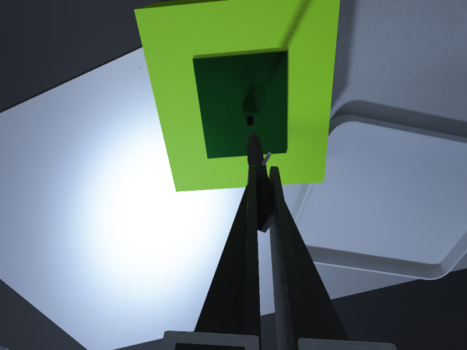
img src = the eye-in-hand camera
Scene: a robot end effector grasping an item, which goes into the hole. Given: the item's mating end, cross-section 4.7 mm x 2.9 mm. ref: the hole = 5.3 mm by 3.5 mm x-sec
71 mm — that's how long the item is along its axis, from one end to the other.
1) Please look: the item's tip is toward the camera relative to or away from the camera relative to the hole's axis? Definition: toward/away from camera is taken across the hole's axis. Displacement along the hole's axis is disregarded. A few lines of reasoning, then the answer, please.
Leading end at (251, 136), hole at (250, 120)
Gap along the axis ≈ 11.2 mm
Pushed straight in, it lands at (250, 127)
Its miss has a component of 6.9 px away from the camera
Scale that way ≈ 1.68 px/mm
Offset = 6.9 / 1.68 = 4.1 mm
Final answer: away
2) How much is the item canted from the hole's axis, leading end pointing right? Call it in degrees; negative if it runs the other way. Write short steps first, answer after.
Leading end at (251, 136)
50 mm back along its center line: (260, 188)
If it were straight, that would be at (257, 192)
The difference has a component of 3.7 px right
At about 2.6 px/mm, that's 3.7 / 2.6 = 1.4 mm
Its tail end leans asin(1.4 / 50) = 2° that way, so its leading end points left
Final answer: -2
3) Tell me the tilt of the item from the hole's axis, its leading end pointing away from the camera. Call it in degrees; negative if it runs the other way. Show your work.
If it were straight, the item would be seen about 26° from end-on
It's seen about 24° from end-on
Its tail end leans 26 - 24 = 2° toward the camera, so its leading end points away from the camera
Final answer: 2
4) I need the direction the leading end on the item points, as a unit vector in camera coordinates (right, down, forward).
[-0.02, -0.51, 0.86]
